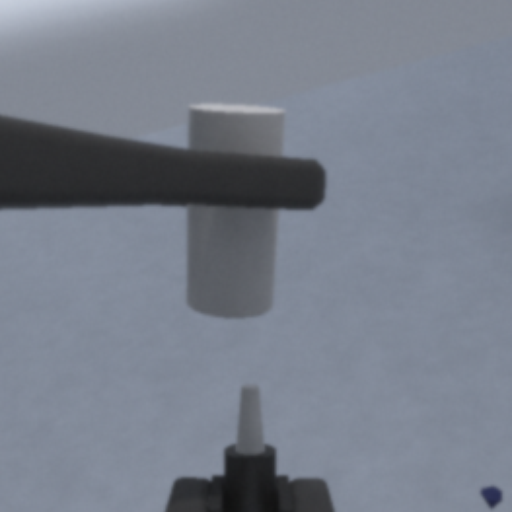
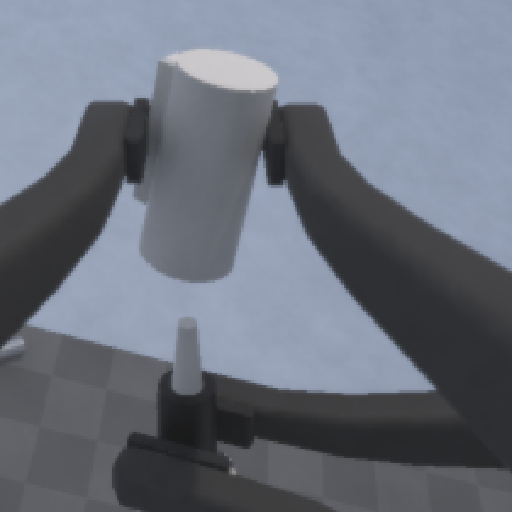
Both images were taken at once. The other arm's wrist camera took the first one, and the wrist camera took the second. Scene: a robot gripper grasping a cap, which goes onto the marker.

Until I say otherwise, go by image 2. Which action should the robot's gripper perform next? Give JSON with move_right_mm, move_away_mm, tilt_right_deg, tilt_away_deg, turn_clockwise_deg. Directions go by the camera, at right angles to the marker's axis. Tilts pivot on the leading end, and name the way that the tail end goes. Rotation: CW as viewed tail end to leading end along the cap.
{"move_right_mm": 0.3, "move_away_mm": 3.4, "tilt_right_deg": -11, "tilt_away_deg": 1, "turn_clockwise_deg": 0}
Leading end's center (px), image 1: (229, 304)
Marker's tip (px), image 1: (250, 386)
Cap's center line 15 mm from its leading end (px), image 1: (233, 206)
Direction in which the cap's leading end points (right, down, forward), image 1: [-0.05, 0.90, 0.43]
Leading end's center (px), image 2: (186, 255)
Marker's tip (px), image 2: (187, 322)
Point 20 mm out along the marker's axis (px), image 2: (188, 199)
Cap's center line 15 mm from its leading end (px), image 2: (207, 159)
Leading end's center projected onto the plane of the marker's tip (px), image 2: (185, 336)
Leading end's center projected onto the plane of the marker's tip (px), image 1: (230, 387)
